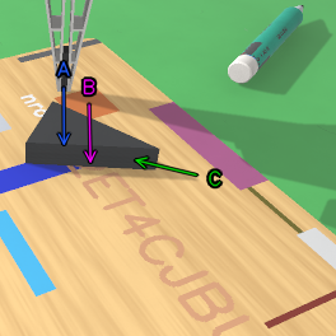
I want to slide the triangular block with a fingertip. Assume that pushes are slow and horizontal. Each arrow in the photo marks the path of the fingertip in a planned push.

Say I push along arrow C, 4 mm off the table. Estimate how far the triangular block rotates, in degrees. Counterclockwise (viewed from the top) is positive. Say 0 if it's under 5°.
0
